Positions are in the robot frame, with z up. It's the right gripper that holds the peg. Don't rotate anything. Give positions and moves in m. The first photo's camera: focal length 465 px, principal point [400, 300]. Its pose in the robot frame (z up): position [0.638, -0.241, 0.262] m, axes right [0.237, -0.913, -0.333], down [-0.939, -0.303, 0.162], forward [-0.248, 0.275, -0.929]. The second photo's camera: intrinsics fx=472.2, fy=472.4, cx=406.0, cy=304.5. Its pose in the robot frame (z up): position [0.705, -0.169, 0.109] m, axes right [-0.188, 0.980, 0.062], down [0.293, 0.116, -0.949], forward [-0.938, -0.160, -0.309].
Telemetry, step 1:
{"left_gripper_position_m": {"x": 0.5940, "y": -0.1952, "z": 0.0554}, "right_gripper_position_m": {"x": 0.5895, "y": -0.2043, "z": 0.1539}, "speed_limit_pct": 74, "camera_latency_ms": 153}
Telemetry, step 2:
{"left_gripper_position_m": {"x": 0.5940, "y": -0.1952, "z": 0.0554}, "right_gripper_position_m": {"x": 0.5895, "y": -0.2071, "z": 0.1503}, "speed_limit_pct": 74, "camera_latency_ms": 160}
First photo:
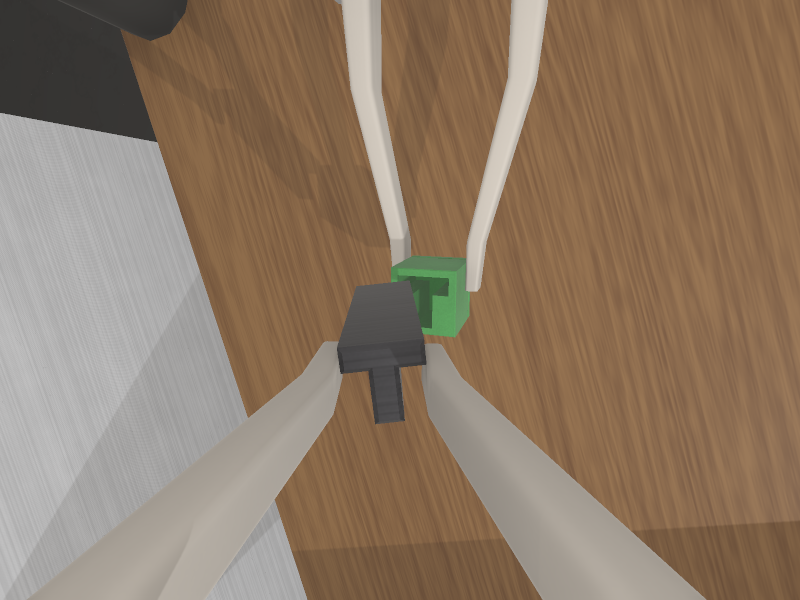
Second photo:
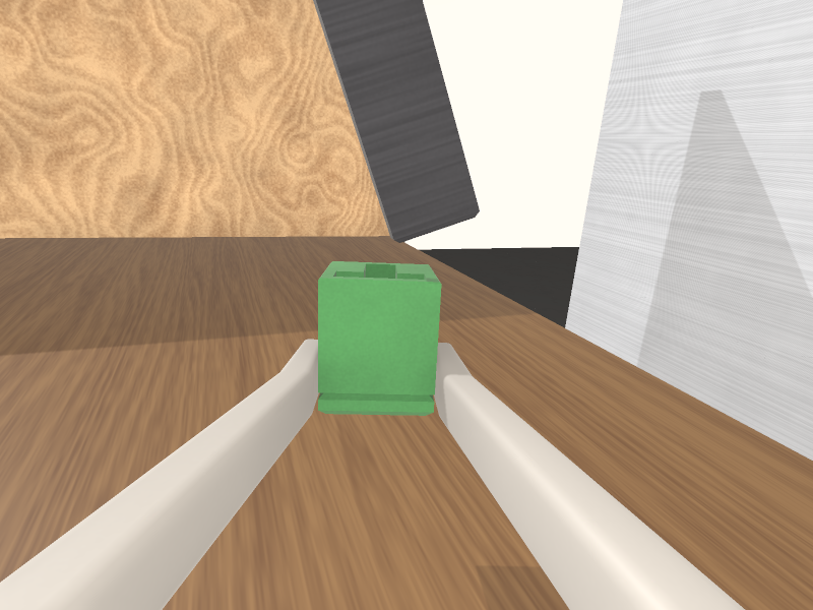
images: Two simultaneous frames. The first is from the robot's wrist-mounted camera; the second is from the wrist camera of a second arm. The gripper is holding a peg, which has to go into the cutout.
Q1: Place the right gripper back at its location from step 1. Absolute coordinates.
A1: {"x": 0.5895, "y": -0.2043, "z": 0.1539}
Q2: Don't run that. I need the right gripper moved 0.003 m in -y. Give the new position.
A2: {"x": 0.5895, "y": -0.2101, "z": 0.1503}
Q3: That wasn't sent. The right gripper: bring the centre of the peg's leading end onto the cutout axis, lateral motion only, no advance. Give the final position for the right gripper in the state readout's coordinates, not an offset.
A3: {"x": 0.5927, "y": -0.2188, "z": 0.1502}
